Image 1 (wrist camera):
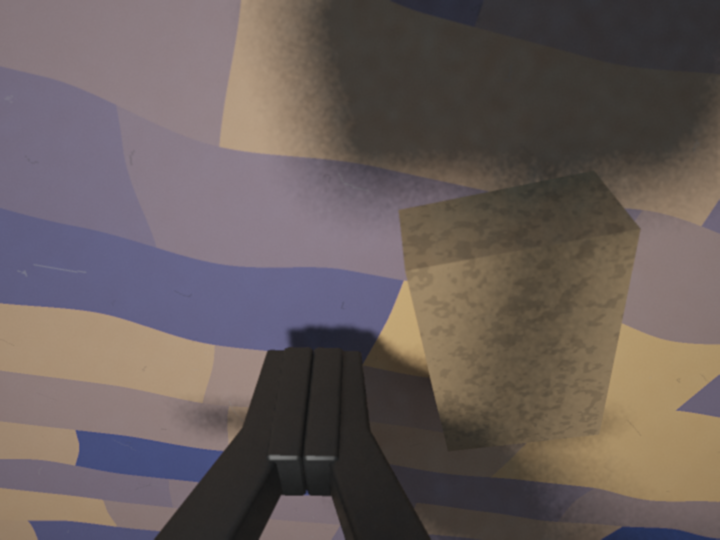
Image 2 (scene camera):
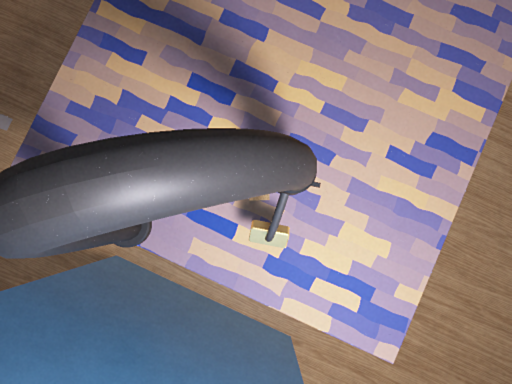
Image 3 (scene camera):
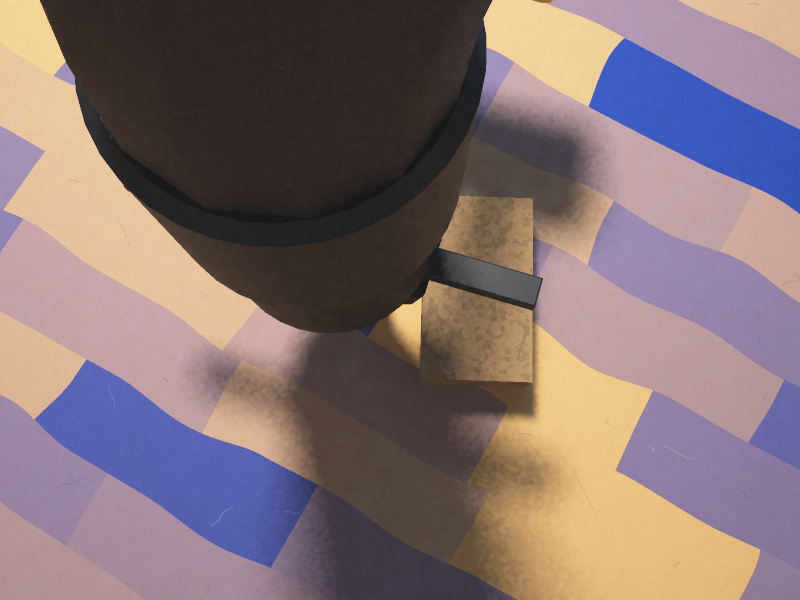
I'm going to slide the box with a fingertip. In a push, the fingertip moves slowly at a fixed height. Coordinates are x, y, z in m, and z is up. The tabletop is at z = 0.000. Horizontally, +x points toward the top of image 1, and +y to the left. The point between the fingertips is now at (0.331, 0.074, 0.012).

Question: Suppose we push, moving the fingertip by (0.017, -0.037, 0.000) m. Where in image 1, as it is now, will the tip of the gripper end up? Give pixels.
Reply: (470, 324)

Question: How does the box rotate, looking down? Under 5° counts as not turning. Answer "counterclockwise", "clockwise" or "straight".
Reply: clockwise

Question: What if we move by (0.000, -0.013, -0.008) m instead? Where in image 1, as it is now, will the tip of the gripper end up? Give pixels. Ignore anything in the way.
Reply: (367, 343)

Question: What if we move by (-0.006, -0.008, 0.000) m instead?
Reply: (349, 382)

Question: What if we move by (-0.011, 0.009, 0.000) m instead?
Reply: (283, 393)

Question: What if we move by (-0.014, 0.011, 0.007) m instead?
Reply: (273, 422)

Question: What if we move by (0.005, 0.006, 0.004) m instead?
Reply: (288, 369)
